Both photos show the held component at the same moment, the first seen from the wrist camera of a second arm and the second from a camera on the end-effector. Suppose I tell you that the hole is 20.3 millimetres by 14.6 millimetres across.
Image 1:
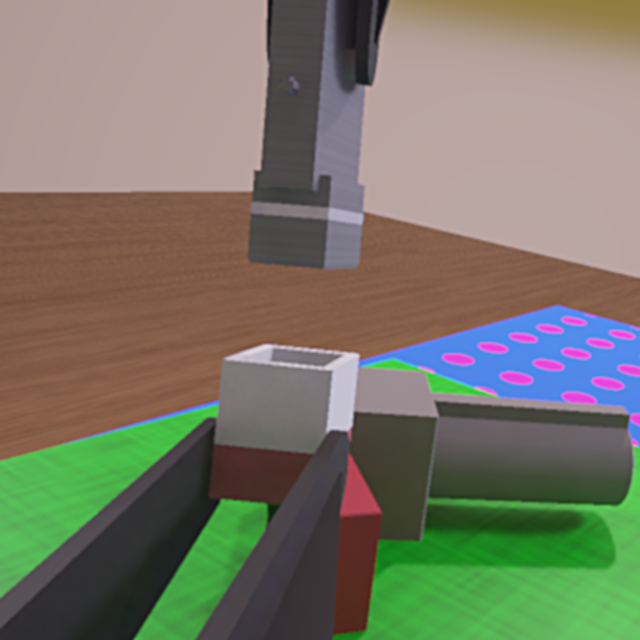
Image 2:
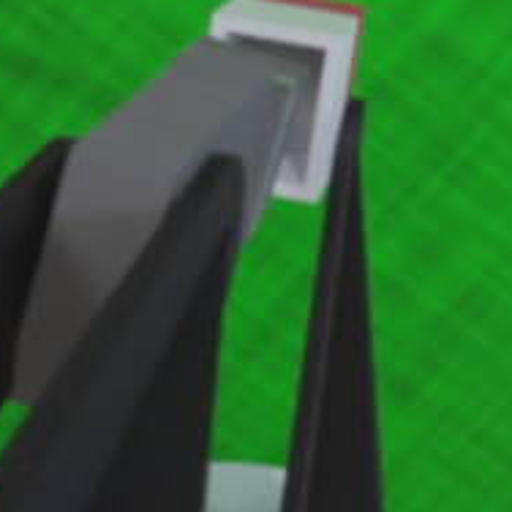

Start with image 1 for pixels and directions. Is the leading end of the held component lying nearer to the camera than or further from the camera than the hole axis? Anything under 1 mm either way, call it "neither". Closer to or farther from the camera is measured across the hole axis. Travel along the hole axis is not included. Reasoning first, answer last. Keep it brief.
Image 1: leading end at [306, 265], hole at [296, 356]
Image 2: leading end at [237, 120], hole at [265, 108]
Let g be the gap along the axis, d the offset away from image 1's camera, and s the offset to the right in image 1
s ≈ 0.1 mm
In image 1 it looks 17.1 mm out along the axis: 0.99 g + 0.13 d = 17.1
In image 2 it looks 3.3 mm out along the axis: 0.32 g - 0.7 d - 0.64 s = 3.3
Solving: g = 16.9 mm, d = 2.9 mm
Final answer: further

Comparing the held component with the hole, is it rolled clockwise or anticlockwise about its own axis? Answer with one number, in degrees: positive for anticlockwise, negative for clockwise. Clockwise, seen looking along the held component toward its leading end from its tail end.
-7

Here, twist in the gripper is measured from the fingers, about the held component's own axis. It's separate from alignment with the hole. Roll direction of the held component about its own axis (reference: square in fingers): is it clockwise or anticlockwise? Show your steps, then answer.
Across its leading end, its midline runs from [271, 262] to [340, 268]
Square in the fingers, that would run from [269, 262] to [342, 268]
So it's rolled about 11° clockwise
Final answer: clockwise
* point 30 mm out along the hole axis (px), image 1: [312, 195]
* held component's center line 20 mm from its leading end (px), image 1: [314, 159]
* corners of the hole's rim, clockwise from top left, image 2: [225, 30], [327, 48], [304, 186], [204, 168]
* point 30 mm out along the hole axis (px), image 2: [215, 172]
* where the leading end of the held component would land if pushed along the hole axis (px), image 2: [264, 88]
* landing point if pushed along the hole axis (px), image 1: [297, 354]
